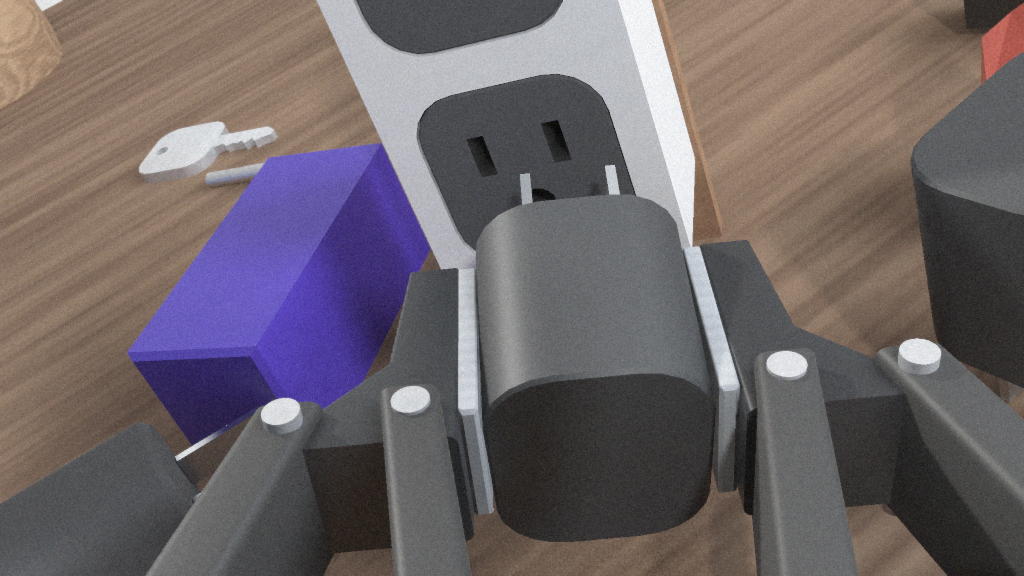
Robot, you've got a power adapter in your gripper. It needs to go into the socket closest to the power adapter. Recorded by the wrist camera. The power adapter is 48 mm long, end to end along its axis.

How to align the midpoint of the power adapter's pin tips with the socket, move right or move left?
left
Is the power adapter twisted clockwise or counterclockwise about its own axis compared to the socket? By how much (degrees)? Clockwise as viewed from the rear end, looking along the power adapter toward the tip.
clockwise, 14°
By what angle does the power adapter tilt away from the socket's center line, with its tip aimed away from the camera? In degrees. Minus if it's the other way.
-5
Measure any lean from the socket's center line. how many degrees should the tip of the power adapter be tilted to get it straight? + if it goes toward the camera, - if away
-5°
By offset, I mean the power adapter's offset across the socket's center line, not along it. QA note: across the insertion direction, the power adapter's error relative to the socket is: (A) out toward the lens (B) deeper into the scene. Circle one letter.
A
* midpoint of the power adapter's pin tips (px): (569, 208)
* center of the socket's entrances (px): (528, 175)
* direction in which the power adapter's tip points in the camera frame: [-0.05, -0.73, 0.68]
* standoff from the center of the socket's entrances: 1.2 cm
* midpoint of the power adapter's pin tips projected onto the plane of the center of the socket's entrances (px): (576, 166)
